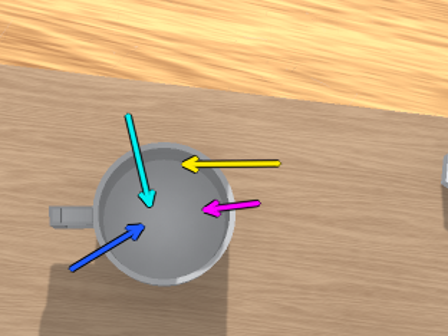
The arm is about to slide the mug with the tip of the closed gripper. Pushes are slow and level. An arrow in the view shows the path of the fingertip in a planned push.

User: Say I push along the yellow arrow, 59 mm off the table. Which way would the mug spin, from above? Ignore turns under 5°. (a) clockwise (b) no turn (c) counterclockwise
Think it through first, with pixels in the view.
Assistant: The push goes from (278, 163) to (184, 164).
In the view, it goes mostly left.
The center of mass is at (155, 217).
The push's line passes above the center of mass.
Pushing left, above the center of mass, turns it counterclockwise.
Answer: c
